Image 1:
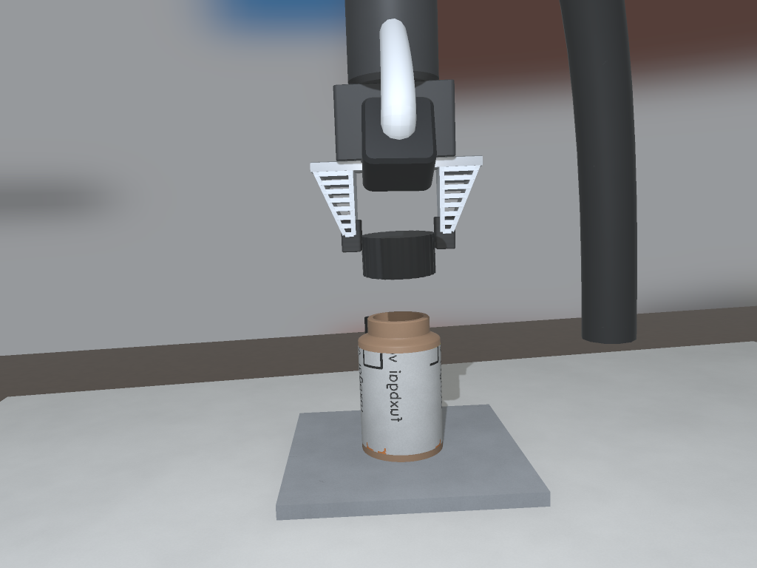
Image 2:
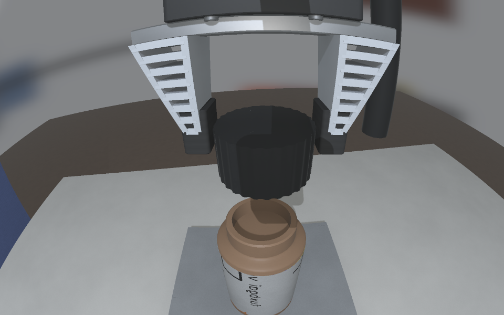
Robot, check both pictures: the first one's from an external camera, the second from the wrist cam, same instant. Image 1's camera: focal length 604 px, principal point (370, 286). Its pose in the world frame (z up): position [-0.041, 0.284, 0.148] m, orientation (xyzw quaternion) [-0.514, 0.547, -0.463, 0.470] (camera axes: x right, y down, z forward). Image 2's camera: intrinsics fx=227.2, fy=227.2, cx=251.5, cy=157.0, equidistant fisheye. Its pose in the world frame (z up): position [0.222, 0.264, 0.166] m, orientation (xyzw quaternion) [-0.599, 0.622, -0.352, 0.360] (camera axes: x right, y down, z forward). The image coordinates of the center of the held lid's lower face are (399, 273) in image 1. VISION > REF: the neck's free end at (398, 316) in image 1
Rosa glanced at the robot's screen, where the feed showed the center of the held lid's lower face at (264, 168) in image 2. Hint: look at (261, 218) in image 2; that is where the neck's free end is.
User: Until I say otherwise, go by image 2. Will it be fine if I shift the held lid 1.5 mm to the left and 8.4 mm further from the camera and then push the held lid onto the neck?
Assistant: No. That move goes the wrong way. Tilt the held lid's top 3° further from the camera, pivoting on its bottom. Move the held lid 1.5 mm to the left and 8.4 mm nearer to the camera. Then guide it straight on.
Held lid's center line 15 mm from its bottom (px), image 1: (398, 248)
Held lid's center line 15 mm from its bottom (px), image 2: (264, 139)
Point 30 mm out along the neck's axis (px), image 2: (261, 167)
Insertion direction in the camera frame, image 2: [0.03, 0.87, 0.49]
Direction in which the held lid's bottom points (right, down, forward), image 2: [0.04, 0.84, 0.54]
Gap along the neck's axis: 24.1 mm
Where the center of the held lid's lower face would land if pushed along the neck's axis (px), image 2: (264, 207)
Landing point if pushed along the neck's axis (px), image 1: (400, 313)
